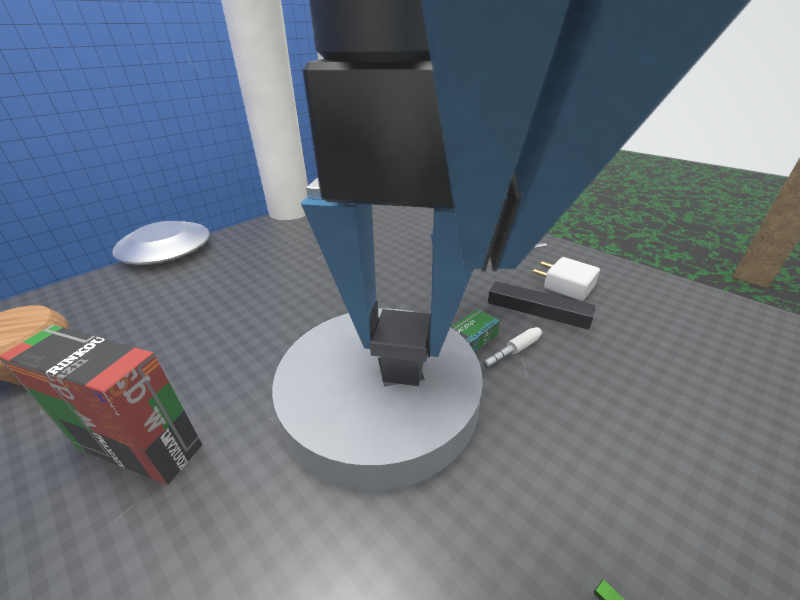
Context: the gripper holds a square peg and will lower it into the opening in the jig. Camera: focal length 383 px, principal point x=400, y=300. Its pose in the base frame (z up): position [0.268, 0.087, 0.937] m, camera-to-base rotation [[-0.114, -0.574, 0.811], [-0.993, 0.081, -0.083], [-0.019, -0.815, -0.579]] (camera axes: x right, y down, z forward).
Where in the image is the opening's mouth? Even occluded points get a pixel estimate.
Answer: x=400, y=368
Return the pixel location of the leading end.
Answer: x=403, y=370
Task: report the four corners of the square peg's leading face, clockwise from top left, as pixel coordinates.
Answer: x=389, y=356, x=424, y=360, x=418, y=386, x=382, y=381
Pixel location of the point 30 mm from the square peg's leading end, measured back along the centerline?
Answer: x=403, y=335
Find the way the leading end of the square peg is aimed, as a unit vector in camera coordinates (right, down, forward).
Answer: [0.02, 0.82, 0.58]
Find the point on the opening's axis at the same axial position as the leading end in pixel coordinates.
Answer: x=400, y=366
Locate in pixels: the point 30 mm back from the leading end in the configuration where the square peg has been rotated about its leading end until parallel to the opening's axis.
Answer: x=403, y=335
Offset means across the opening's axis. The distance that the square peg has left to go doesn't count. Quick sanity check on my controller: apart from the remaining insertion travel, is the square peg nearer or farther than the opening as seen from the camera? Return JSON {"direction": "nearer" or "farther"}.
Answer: {"direction": "nearer"}
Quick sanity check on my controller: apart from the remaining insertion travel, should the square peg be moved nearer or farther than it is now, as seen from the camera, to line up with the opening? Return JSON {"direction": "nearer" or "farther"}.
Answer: {"direction": "farther"}
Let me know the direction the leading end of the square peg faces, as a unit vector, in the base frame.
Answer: [0.00, 0.00, -1.00]
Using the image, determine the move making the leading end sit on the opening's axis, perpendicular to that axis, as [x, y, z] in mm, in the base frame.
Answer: [3.9, 1.7, 0.0]
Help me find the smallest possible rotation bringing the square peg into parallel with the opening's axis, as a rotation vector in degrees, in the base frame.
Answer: [0, 0, 0]
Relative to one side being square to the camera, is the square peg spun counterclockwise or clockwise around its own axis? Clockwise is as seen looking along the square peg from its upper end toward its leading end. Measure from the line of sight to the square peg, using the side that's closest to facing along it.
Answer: Clockwise
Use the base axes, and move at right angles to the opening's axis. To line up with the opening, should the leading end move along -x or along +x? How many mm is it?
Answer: +x, 3.9 mm
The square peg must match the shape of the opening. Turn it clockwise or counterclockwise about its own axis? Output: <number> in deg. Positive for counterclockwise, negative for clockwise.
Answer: 22
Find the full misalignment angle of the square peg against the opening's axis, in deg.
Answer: 0 deg
